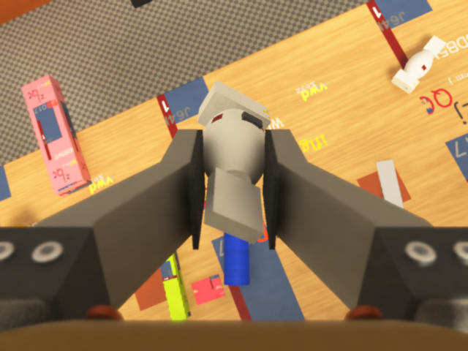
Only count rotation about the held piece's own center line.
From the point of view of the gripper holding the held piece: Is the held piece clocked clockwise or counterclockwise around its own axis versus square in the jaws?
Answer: clockwise
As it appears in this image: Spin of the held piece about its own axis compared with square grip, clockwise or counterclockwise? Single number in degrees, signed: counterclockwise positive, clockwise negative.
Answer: -31
